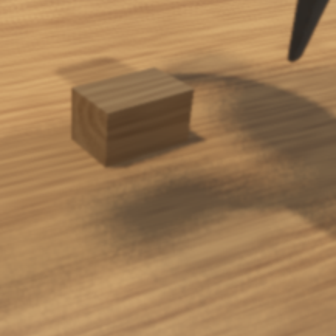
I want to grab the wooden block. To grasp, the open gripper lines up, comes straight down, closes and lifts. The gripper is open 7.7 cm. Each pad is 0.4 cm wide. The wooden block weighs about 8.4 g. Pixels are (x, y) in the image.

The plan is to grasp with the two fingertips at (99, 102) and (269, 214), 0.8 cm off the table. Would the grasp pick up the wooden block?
Yes
